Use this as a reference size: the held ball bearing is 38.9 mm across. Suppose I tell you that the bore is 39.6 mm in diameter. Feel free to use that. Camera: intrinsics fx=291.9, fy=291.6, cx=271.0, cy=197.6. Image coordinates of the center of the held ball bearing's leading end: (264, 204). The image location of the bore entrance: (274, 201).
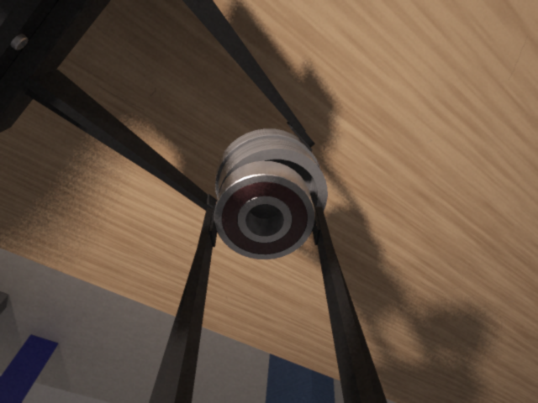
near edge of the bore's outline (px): (263, 160)
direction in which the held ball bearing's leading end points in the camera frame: [-0.03, -0.47, 0.88]
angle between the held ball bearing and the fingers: 13°
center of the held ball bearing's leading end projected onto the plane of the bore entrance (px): (263, 199)
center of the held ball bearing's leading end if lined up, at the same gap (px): (275, 205)
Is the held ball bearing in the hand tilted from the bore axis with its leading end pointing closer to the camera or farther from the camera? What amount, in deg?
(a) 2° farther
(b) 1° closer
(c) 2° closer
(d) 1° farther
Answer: a
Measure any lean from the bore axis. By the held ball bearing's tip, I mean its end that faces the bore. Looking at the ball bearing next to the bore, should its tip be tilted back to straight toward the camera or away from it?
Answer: Its tip should be tilted back toward the camera.
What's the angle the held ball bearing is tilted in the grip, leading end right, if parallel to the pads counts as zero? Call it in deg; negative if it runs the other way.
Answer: 0
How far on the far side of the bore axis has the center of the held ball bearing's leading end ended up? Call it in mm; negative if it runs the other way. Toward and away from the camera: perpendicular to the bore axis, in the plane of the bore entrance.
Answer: -2.3
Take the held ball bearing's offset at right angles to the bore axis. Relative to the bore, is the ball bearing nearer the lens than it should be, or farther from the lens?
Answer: Nearer
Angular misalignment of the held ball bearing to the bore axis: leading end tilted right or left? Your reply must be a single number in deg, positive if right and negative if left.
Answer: 6
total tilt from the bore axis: 6°
